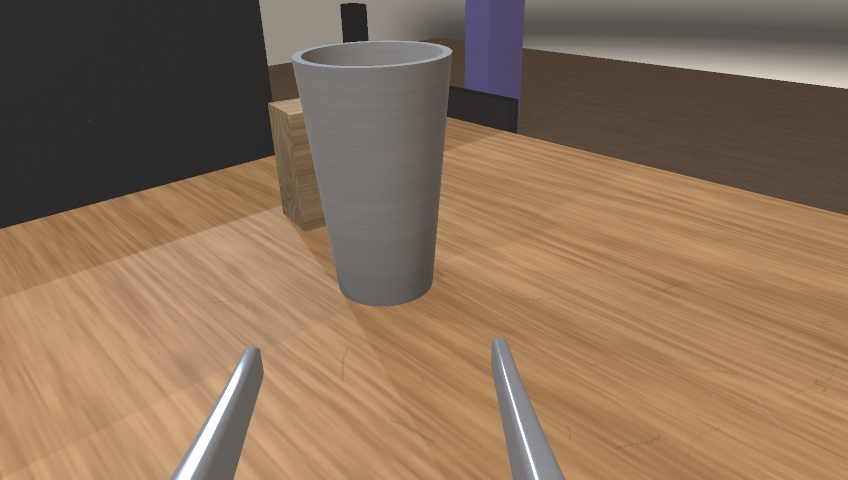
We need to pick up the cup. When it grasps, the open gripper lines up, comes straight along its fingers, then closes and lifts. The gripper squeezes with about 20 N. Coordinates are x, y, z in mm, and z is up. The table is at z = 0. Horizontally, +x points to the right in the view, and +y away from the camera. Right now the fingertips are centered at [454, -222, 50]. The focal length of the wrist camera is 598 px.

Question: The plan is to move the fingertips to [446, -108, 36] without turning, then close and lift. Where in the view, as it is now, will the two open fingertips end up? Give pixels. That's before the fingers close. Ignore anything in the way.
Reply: [314, 218] and [445, 214]

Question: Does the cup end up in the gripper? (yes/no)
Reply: yes

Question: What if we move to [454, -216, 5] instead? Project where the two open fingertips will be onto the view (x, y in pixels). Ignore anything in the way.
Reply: [290, 472] and [484, 464]

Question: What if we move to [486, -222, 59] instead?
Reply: [390, 329] and [626, 320]

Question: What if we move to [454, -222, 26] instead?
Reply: [275, 433] and [488, 425]
